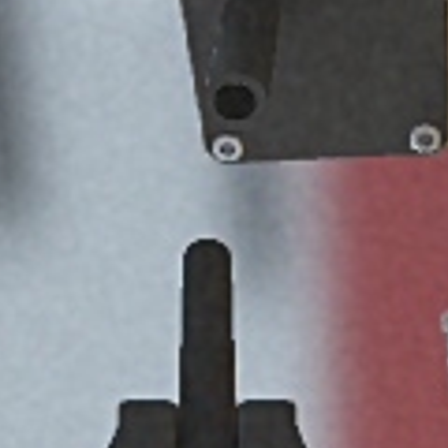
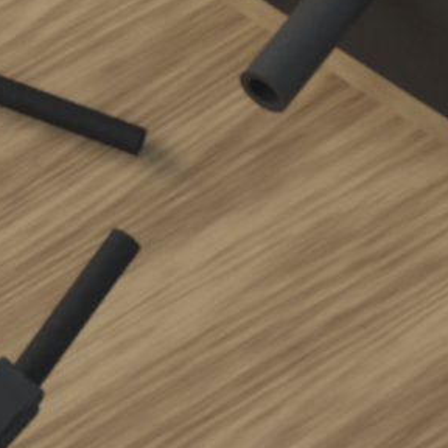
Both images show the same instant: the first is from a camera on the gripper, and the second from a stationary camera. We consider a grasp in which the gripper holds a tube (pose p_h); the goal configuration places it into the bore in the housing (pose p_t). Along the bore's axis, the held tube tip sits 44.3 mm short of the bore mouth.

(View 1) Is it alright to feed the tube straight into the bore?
No. Tilt the tube's back end 6 degrees left and 3 degrees away from the camera, pivoting on its tip. Shift the tube 3 mm towards the camera. Then guide it straight in.
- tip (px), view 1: (207, 258)
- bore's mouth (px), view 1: (234, 102)
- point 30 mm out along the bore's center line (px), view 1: (218, 191)
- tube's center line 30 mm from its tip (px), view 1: (207, 394)
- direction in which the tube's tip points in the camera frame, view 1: [0.00, -0.71, 0.71]
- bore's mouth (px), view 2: (262, 92)
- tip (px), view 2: (126, 239)
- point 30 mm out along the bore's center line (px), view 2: (178, 195)
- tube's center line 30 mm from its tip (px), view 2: (40, 357)
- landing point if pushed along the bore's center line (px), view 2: (253, 84)
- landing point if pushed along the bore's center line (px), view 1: (233, 115)
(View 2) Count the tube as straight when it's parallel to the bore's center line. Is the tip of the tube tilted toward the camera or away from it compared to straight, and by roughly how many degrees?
Toward the camera, 6°
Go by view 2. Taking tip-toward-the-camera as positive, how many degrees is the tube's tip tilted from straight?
6 degrees
